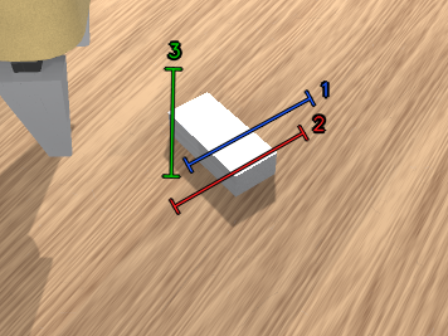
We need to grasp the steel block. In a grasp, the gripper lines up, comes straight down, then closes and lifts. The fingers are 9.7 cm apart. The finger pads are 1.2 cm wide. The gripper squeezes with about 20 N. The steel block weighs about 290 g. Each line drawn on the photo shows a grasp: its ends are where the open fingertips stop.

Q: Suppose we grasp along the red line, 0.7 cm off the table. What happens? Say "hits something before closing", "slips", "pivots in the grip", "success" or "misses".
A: success
